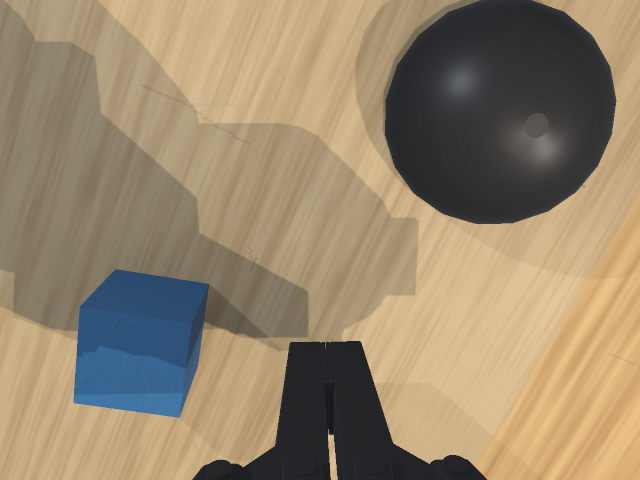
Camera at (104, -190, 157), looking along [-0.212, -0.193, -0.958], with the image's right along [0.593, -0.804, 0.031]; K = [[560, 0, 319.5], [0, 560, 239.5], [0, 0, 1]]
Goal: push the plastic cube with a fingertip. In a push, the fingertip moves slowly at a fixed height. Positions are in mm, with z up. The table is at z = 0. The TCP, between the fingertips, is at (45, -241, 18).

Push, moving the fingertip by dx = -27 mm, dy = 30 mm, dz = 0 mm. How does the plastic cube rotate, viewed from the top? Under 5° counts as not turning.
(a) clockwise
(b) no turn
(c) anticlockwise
a

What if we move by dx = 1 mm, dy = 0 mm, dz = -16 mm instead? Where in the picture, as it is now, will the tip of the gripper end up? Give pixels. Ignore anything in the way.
(324, 338)

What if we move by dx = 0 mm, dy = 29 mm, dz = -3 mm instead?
(241, 306)

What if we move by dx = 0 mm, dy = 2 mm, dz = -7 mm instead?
(318, 350)
